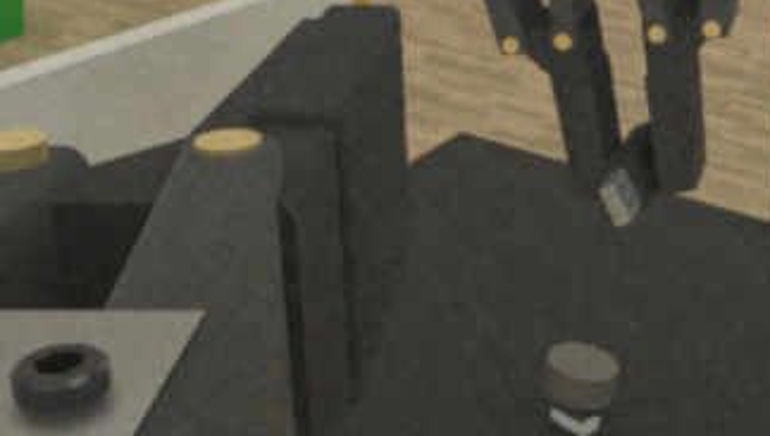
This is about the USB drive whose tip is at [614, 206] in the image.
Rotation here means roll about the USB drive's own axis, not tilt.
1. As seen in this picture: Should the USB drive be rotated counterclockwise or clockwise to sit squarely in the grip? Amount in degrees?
18.2° clockwise
